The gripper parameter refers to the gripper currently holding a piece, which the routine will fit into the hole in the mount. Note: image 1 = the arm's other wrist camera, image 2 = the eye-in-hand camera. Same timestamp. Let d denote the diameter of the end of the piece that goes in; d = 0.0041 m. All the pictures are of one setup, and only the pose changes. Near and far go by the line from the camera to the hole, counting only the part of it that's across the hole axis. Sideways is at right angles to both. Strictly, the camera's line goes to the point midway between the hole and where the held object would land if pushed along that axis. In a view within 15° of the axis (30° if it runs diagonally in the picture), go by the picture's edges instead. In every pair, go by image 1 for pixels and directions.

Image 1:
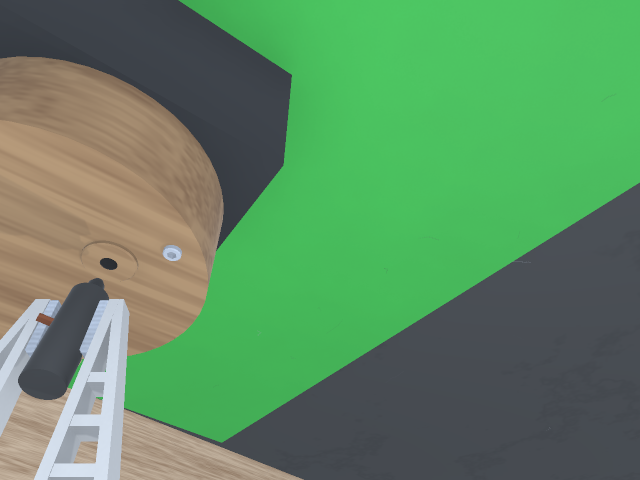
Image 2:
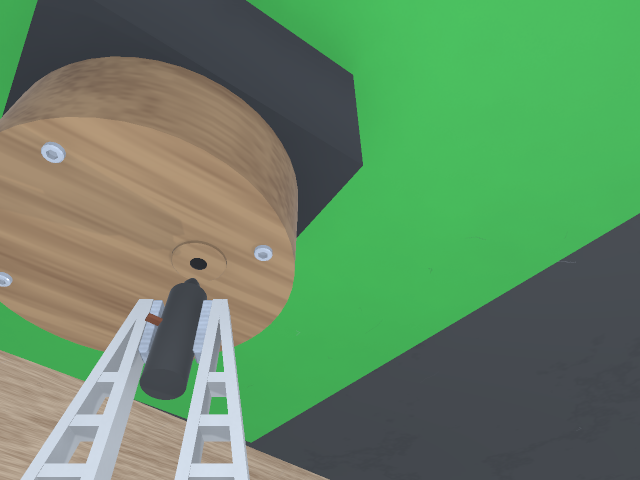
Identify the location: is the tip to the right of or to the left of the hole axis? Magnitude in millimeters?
Left, 0.6 mm

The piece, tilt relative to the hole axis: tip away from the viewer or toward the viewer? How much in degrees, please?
Away, 9 degrees

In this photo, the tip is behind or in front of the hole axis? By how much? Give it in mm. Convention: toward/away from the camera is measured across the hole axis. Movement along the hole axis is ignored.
In front, 1.3 mm
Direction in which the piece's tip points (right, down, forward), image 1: [-0.03, -0.55, 0.84]

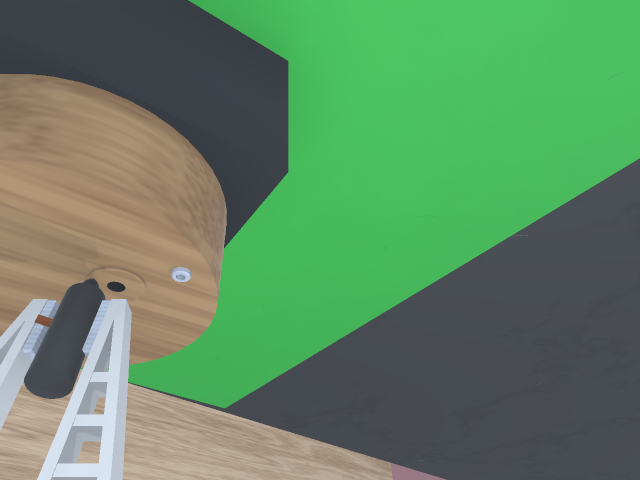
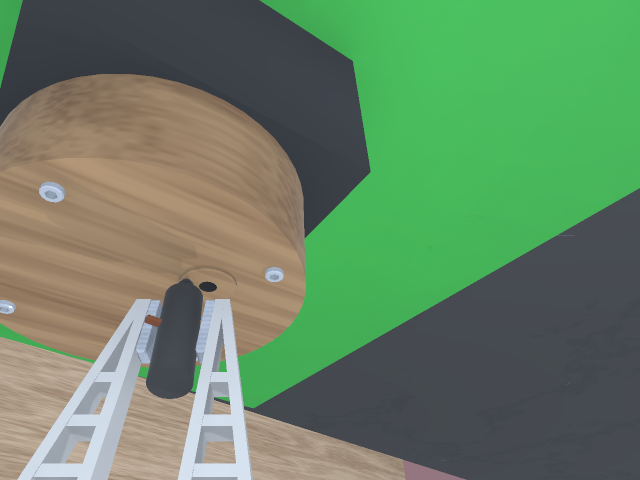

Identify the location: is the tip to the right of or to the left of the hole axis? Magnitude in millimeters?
Left, 5.9 mm

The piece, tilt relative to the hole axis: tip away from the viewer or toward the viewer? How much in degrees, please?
Away, 17 degrees

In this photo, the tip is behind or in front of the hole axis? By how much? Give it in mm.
In front, 1.3 mm
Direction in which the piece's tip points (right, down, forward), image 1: [-0.12, -0.53, 0.84]
